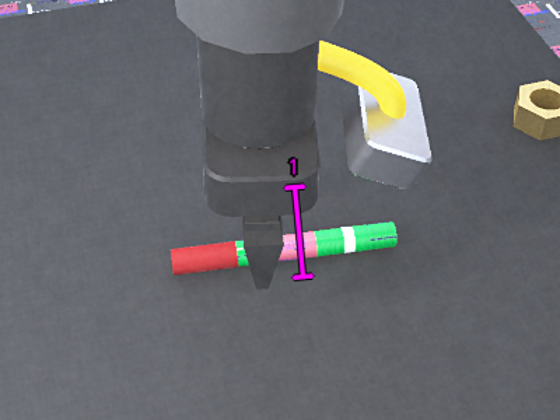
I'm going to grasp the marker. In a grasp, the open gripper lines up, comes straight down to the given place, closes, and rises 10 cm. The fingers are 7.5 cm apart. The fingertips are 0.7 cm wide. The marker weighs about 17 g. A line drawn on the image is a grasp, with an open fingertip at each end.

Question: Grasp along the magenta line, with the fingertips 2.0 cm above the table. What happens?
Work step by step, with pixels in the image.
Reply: Open fingertips: (294, 187) and (303, 276)
Way in: clear.
Between the pads: nothing. They close 0.4 cm short of it.
Answer: The fingers miss it, and close on air.
